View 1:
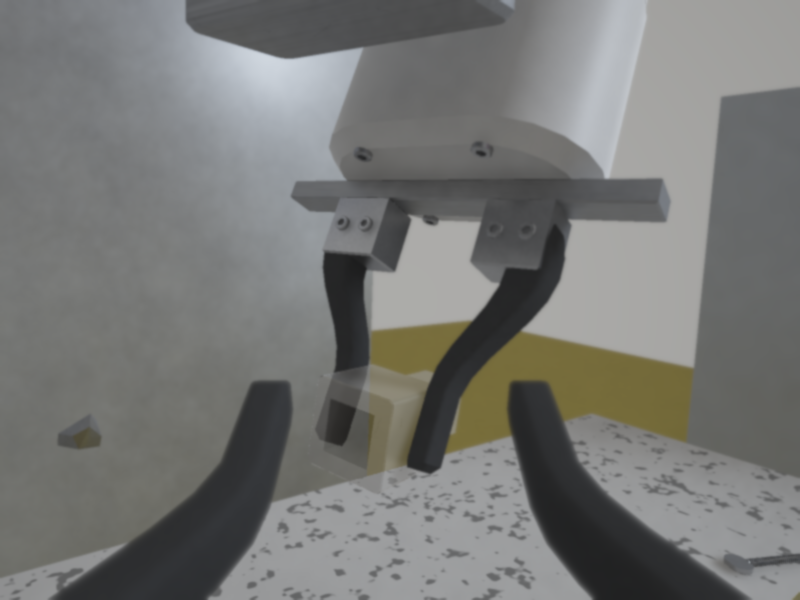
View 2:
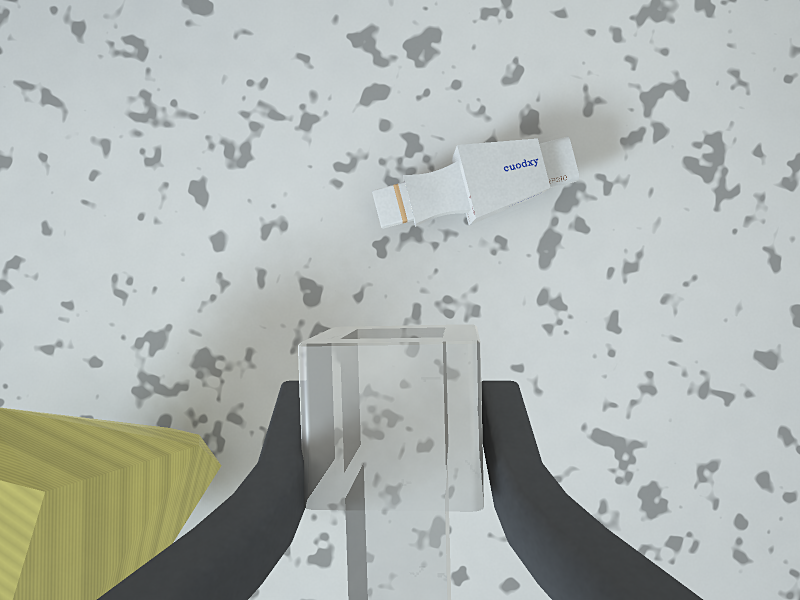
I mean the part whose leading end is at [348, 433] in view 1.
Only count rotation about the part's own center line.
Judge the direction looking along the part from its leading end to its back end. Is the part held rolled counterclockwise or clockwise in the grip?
Clockwise
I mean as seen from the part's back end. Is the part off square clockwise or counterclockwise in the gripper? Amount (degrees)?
6° counterclockwise
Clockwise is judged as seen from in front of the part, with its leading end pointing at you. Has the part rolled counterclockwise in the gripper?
No
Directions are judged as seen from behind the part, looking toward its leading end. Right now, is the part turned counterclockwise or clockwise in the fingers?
Counterclockwise
